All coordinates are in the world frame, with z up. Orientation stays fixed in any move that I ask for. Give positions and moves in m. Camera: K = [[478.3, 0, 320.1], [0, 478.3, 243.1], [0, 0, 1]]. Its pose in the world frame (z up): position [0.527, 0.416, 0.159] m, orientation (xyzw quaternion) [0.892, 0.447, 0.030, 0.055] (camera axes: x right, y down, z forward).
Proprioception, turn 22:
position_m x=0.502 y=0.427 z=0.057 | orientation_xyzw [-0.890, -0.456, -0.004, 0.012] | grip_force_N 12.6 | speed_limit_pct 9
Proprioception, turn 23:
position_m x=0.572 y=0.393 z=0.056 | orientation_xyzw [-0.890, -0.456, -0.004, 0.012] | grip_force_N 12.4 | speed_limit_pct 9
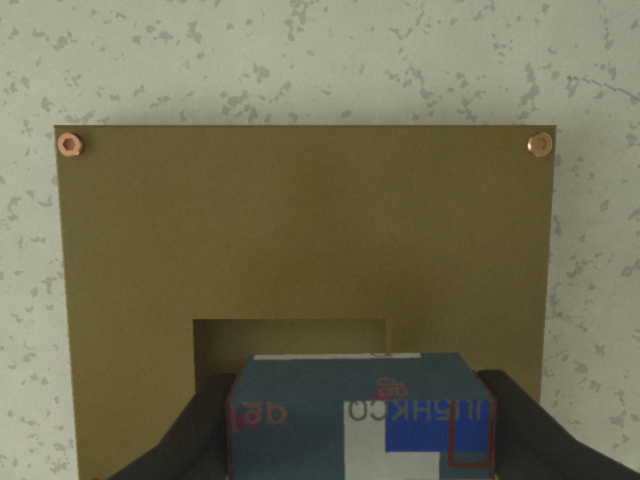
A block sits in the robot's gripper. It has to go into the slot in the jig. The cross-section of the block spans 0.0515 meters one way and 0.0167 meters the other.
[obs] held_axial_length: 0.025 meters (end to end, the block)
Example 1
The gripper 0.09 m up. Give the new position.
x=0.572 y=0.393 z=0.146

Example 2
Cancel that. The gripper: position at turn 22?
x=0.502 y=0.427 z=0.057

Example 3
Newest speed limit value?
9%

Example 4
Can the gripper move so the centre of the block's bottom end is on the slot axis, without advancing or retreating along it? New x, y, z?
x=0.563 y=0.380 z=0.056
